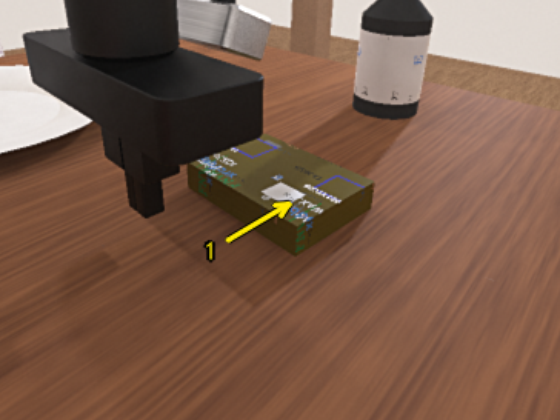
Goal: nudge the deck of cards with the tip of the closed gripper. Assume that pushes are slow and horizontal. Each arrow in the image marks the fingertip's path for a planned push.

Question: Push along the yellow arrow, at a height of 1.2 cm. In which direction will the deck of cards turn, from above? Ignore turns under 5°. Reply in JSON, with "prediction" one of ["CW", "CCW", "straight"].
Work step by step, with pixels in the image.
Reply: The push goes from (228, 239) to (288, 204).
In the image, it goes mostly right.
The center of mass is at (277, 184).
The push's line passes below the center of mass.
Pushing right, below the center of mass, turns it counterclockwise.
Answer: {"prediction": "CCW"}
